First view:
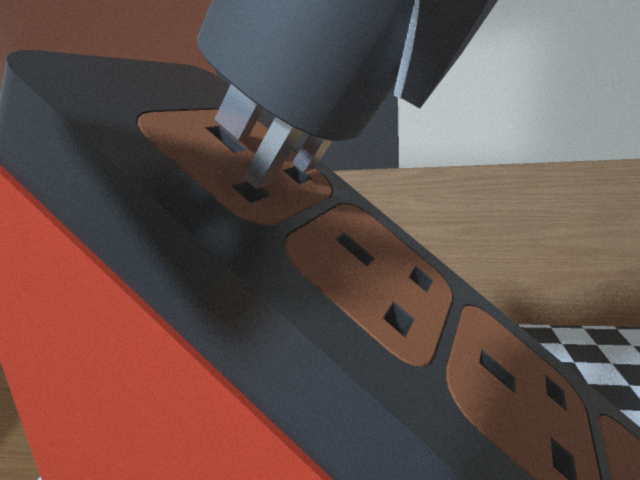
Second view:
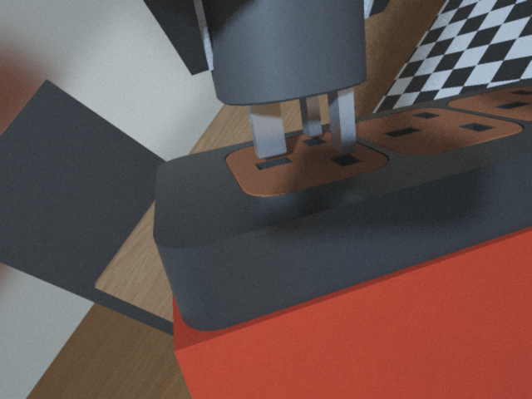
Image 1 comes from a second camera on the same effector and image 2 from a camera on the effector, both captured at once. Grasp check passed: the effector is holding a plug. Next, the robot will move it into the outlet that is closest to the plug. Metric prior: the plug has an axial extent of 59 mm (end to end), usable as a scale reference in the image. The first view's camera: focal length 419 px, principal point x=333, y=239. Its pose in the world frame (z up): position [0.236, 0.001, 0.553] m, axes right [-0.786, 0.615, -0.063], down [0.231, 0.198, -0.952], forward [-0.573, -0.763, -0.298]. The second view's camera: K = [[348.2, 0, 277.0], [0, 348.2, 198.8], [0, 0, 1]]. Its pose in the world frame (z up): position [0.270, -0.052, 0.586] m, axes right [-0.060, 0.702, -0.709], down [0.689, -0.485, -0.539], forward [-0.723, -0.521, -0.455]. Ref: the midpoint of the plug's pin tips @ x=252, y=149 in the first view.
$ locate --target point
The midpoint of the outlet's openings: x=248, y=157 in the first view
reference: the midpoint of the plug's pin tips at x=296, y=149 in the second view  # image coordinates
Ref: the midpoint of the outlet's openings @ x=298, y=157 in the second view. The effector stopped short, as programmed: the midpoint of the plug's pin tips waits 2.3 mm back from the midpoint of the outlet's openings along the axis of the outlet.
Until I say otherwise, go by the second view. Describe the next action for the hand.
It's lined up and straight, so push it straight in.

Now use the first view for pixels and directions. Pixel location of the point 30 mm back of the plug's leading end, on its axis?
x=315, y=34

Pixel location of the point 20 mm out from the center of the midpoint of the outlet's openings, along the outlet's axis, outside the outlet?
x=287, y=86

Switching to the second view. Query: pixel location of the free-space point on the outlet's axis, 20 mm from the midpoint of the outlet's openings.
x=288, y=85

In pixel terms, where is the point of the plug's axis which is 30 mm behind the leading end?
x=281, y=34

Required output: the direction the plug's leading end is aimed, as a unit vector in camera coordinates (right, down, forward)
[0.15, 0.90, 0.41]

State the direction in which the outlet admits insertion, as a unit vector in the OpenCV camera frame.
[0.15, 0.90, 0.42]

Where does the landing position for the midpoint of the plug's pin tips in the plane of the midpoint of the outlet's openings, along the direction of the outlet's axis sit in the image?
x=297, y=157

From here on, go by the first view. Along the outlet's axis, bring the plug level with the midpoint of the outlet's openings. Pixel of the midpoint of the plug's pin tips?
x=248, y=157
